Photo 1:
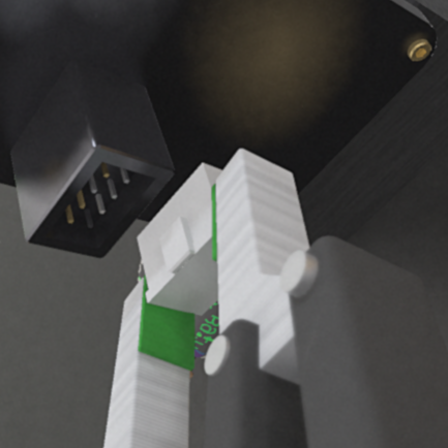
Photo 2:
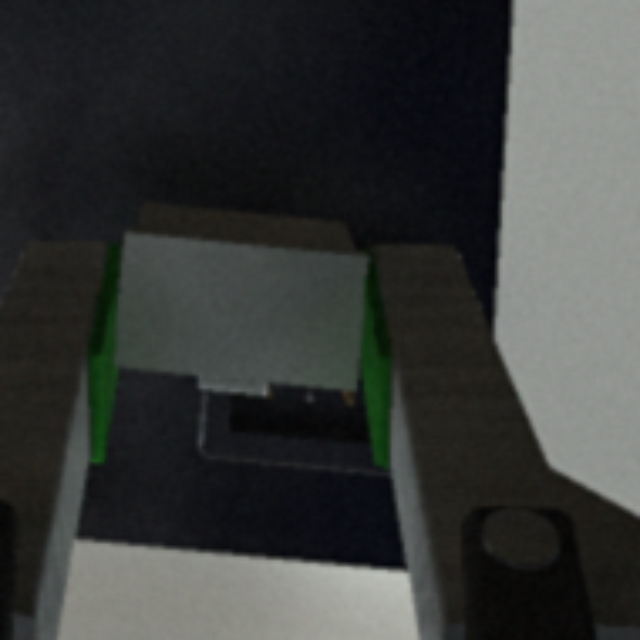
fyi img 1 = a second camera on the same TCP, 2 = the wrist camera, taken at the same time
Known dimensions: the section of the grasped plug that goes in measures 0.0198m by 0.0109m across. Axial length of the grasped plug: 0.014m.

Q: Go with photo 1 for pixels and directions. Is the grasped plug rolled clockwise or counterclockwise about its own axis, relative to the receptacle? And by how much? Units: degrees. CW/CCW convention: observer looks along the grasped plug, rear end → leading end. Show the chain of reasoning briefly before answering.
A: Across its leading end, its midline runs from (161, 243) to (227, 171)
Matched to the receptacle, that would run from (162, 243) to (227, 171)
So it's rolled about 0°
Answer: 0°

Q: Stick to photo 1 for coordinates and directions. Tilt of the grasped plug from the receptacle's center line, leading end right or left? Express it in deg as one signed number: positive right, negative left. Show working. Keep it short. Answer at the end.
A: Leading end at (193, 208)
10 mm back along its center line: (206, 252)
If it were straight, that would be at (209, 252)
The difference has a component of 2.6 px left
At about 6.01 px/mm, that's 2.6 / 6.01 = 0.4 mm
Its rear end leans asin(0.4 / 10) = 2° that way, so its leading end points right
Answer: +2

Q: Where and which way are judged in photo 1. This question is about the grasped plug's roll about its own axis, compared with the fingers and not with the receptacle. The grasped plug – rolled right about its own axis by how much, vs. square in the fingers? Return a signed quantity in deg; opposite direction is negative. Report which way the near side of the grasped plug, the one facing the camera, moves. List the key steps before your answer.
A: Across its leading end, its midline runs from (161, 243) to (227, 171)
Square in the fingers, that would run from (165, 244) to (223, 170)
So it's rolled about 5° right
Answer: +5

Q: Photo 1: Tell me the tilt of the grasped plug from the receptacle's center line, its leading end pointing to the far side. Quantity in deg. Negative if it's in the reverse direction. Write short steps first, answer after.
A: If it were straight, the grasped plug would be seen about 51° from end-on
It's seen about 49° from end-on
Its rear end leans 51 - 49 = 2° to the near side, so its leading end points to the far side
Answer: +2

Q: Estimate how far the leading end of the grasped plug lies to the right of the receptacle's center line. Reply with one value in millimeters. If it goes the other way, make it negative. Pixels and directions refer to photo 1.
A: +15.6

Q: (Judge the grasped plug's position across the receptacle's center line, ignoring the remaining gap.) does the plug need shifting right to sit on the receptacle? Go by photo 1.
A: no
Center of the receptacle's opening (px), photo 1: (100, 207)
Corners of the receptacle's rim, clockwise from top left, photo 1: (102, 161), (156, 178), (98, 248), (45, 236)
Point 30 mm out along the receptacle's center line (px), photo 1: (136, 350)
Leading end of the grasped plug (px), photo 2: (238, 268)
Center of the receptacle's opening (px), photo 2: (332, 382)
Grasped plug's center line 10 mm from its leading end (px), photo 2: (239, 297)
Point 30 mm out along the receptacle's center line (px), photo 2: (363, 496)
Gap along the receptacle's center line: 6.1 mm
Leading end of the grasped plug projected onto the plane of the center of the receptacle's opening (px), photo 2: (237, 255)
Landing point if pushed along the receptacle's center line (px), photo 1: (184, 184)

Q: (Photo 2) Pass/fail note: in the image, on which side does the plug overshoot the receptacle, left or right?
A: Left

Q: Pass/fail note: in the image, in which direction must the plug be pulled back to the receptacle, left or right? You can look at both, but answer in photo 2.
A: Right

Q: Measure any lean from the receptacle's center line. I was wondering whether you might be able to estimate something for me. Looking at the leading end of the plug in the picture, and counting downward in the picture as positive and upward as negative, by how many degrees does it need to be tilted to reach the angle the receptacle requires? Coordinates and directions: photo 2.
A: +3°

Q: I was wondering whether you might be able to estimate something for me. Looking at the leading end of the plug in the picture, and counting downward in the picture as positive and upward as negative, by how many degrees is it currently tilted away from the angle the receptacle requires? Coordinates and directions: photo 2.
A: -3°
